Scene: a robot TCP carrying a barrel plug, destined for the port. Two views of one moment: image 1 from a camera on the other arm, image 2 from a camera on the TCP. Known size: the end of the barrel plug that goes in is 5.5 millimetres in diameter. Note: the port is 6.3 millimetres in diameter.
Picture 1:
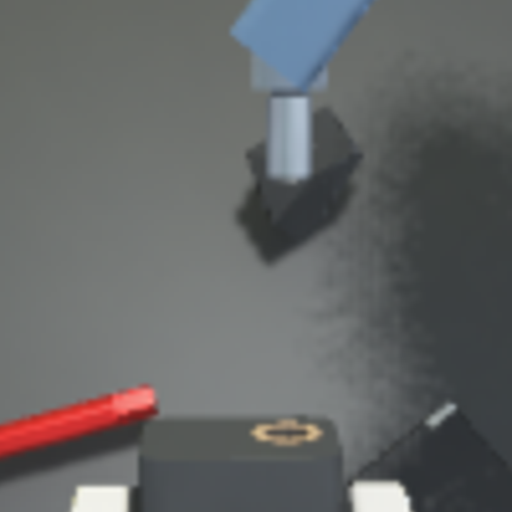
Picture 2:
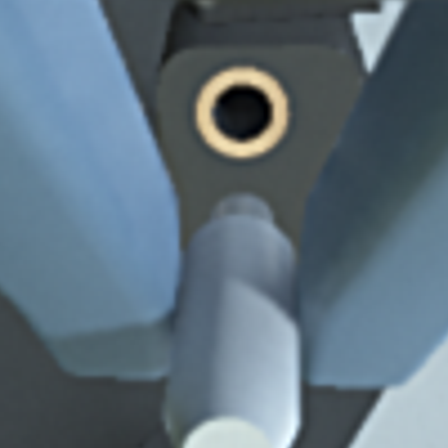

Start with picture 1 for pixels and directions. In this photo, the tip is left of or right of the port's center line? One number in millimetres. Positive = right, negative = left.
0.0
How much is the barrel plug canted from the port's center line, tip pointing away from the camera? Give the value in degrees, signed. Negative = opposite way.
0
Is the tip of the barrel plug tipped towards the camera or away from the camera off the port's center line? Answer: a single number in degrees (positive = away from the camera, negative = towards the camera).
0
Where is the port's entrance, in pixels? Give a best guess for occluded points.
(287, 432)
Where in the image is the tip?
(289, 181)
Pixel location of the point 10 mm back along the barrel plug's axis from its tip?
(289, 97)
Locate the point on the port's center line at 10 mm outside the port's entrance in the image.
(287, 359)
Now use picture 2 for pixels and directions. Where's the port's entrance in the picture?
(242, 112)
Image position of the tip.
(241, 221)
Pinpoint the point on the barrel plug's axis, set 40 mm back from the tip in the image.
(230, 425)
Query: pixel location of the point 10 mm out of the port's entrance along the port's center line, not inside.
(241, 142)
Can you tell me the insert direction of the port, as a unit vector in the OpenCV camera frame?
[0.07, -0.36, 0.93]
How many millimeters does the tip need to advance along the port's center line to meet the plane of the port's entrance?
32.7 mm
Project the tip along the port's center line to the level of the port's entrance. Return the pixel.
(245, 112)
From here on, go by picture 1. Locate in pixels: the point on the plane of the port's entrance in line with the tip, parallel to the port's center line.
(287, 433)
